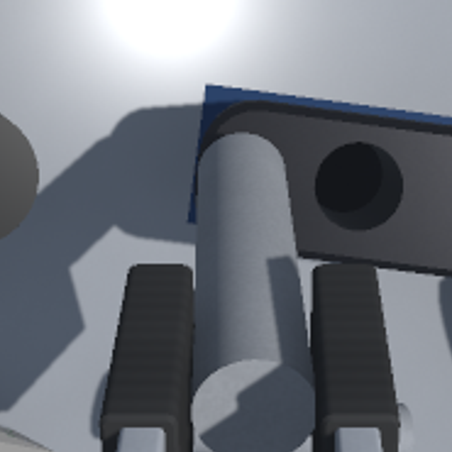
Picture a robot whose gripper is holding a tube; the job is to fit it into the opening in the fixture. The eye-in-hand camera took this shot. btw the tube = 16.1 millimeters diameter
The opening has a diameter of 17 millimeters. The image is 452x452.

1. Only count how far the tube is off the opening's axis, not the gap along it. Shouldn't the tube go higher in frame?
No

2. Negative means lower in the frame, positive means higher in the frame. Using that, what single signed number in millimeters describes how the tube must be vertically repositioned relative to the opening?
-3.4 mm

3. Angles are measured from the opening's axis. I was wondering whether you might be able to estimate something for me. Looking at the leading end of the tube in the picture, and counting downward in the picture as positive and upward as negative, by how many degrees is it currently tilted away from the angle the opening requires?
-22°

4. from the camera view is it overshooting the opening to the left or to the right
to the left

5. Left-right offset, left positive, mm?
22.4 mm
